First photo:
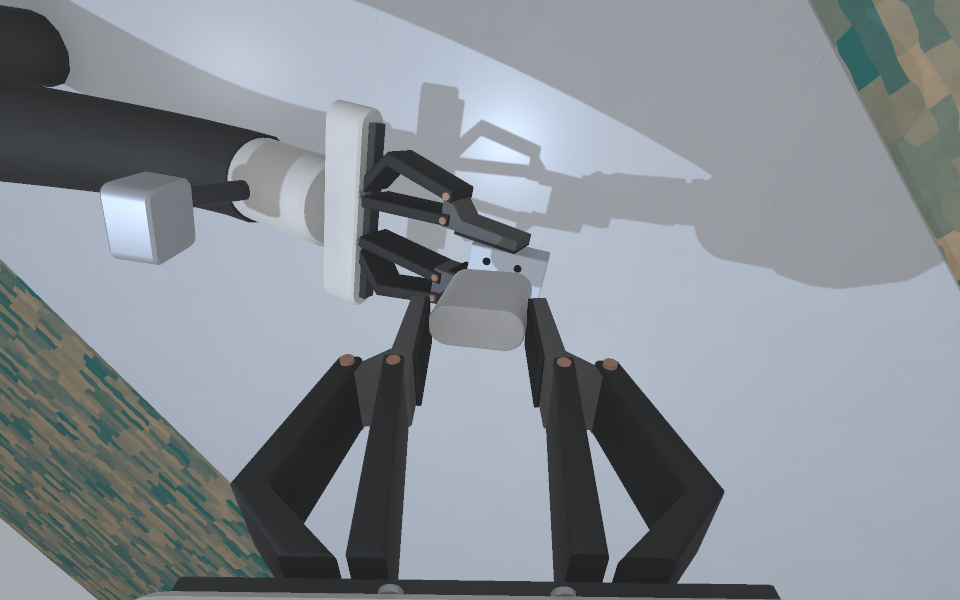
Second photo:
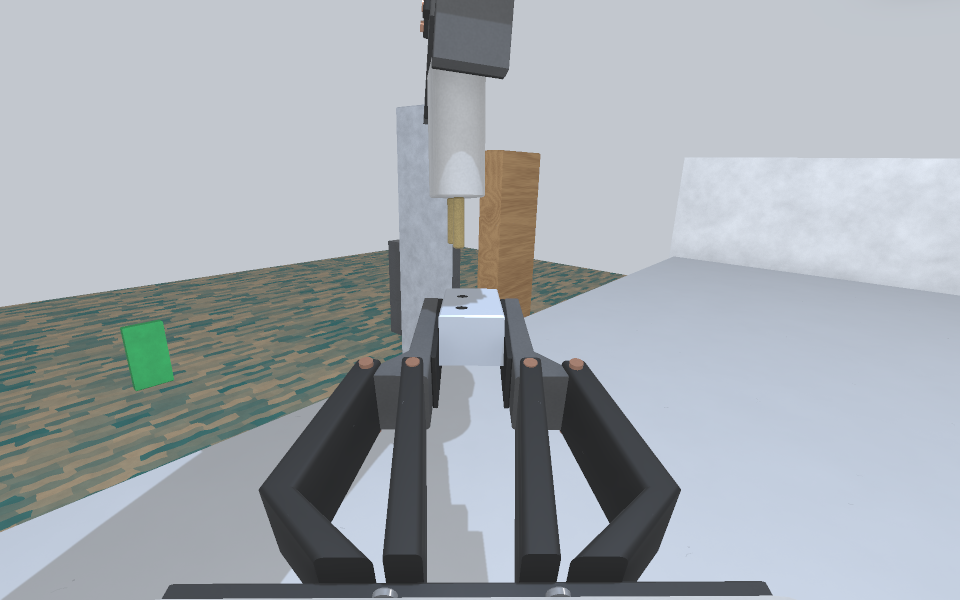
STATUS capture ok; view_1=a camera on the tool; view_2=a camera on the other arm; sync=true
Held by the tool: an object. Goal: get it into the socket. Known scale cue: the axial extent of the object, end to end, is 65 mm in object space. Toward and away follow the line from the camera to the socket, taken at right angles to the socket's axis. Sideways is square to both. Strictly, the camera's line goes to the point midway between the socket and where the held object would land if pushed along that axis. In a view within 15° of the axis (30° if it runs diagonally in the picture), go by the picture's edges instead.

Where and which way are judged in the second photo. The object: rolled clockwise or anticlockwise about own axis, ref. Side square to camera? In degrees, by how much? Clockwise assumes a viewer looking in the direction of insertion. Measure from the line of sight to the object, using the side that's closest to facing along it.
anticlockwise, 7°
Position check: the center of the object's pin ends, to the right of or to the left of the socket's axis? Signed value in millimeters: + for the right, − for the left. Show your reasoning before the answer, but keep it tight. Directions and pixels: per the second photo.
Tip at (455, 245), socket at (462, 301)
Gap along the axis ≈ 22.9 mm
Pushed straight in, it lands at (455, 301)
Its miss has a component of 6.3 px to the left
Scale that way ≈ 2.44 px/mm
Offset = 6.3 / 2.44 = 2.6 mm
Answer: -2.6
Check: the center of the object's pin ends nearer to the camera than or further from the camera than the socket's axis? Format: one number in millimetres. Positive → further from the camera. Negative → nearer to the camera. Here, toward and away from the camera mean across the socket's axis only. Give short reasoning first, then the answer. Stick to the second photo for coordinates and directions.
The second photo: tip at (455, 245), socket at (462, 301)
The first photo: tip at (496, 274), socket at (501, 265)
Let g be the gap along the axis, d the offset away from the second photo's camera, and s the offset to the right in the second photo
s ≈ -2.6 mm
In the second photo it looks 22.2 mm out along the axis: 0.97 g + 0.25 d = 22.2
In the first photo it looks -0.5 mm across the axis (right is positive): 0.97 d + 0.24 s = -0.5
Solving: g = 22.9 mm, d = 0.1 mm
Answer: +0.1
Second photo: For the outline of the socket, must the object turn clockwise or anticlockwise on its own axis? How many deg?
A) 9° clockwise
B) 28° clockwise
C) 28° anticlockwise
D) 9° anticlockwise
A
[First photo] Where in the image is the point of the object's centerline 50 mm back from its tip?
(481, 314)
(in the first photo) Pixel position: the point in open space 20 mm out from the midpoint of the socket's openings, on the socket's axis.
(496, 277)
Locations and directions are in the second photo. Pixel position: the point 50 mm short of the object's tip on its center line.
(454, 110)
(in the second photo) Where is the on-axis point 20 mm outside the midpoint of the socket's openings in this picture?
(462, 253)
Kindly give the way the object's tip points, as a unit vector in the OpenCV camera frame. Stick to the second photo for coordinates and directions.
[-0.01, 0.98, 0.22]
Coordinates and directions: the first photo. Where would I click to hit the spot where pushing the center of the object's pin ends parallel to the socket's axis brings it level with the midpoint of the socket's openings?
(502, 261)
